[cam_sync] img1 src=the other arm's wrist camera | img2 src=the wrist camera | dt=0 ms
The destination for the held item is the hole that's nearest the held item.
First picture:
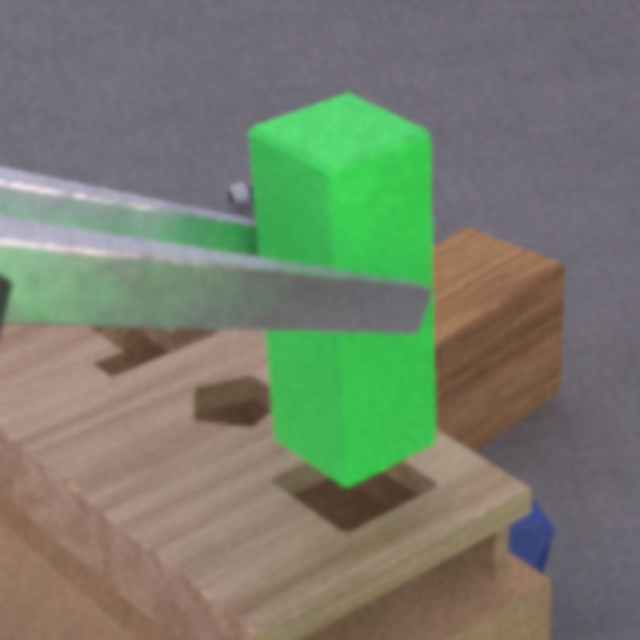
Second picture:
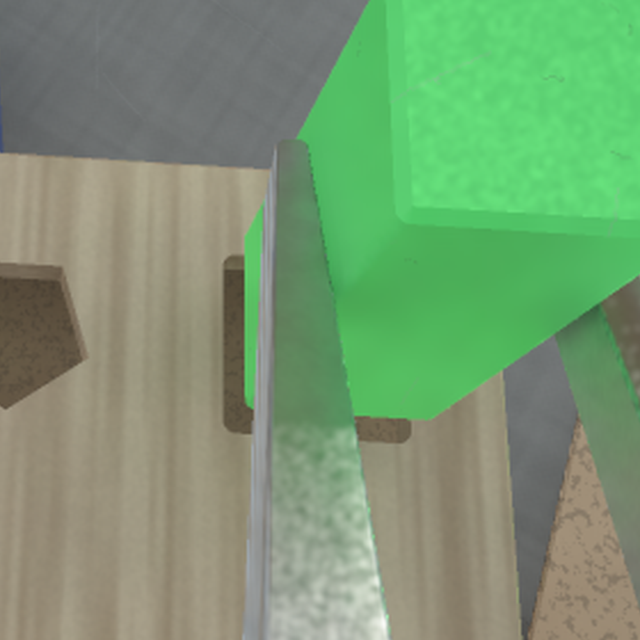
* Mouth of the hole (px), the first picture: (354, 482)
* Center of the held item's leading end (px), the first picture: (355, 443)
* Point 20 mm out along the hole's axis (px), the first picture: (349, 383)
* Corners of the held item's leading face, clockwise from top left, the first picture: (279, 442), (362, 402), (431, 445), (347, 487)
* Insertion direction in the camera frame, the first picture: [0.01, 0.79, 0.62]
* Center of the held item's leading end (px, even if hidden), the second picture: (336, 325)
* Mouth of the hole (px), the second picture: (315, 346)
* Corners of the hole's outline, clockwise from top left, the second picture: (222, 253), (403, 265), (411, 444), (222, 432)
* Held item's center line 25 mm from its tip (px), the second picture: (403, 247)
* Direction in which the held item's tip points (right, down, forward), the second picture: [-0.01, 0.35, 0.94]
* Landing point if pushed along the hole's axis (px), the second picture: (318, 345)
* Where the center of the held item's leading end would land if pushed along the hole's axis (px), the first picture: (357, 483)
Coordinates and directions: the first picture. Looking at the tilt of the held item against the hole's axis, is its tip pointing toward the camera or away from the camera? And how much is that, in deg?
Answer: 0°
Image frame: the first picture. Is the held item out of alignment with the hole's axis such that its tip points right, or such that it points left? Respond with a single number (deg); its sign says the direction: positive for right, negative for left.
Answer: 0
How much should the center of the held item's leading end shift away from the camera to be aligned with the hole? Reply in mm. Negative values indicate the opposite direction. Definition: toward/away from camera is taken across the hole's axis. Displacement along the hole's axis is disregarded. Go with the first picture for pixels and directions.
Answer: 0
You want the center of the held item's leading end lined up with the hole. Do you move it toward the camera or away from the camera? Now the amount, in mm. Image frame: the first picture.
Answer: 0 mm
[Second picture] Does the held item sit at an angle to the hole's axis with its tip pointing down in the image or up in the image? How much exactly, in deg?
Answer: 0°
